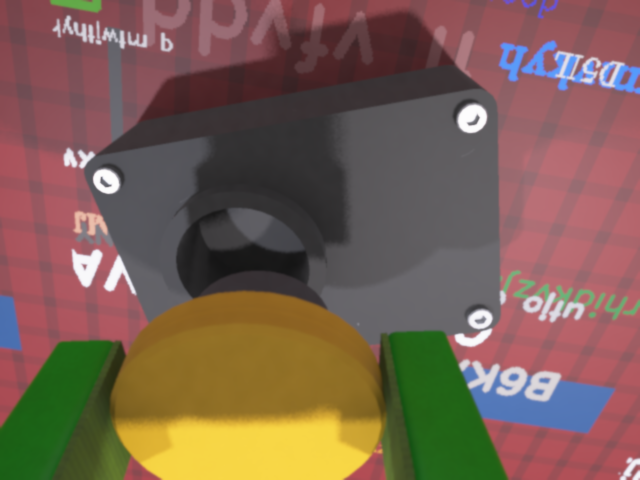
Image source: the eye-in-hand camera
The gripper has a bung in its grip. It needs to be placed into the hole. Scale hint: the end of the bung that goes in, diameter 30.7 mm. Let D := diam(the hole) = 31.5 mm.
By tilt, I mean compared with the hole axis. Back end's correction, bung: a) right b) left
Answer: b
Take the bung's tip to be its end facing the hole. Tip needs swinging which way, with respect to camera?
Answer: Away from the camera.
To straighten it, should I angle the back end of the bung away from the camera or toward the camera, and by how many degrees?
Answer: Toward the camera, 4 degrees
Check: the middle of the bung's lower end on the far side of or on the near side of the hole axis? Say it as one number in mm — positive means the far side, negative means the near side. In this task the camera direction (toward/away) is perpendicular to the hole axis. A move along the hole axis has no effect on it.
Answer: -2.6
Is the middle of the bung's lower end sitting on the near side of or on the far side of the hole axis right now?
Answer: near side
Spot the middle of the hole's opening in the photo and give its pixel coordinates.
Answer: [242, 268]
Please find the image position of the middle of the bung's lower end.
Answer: [261, 326]
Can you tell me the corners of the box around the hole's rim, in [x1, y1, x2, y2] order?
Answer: [176, 208, 309, 322]
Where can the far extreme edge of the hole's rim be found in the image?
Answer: [229, 319]
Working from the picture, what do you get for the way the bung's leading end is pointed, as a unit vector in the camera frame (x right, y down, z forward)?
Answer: [-0.02, -0.55, 0.84]
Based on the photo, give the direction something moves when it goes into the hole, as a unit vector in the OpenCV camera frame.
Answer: [0.03, -0.48, 0.88]
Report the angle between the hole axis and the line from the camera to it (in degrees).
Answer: 34°
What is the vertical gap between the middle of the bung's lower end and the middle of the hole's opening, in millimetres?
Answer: 22.0 mm
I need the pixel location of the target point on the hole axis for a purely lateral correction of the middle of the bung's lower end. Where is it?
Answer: [223, 327]
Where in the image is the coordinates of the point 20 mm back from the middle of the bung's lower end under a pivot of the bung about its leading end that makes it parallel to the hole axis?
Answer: [244, 405]
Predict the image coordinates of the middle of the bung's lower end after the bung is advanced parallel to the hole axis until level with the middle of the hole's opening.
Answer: [274, 267]
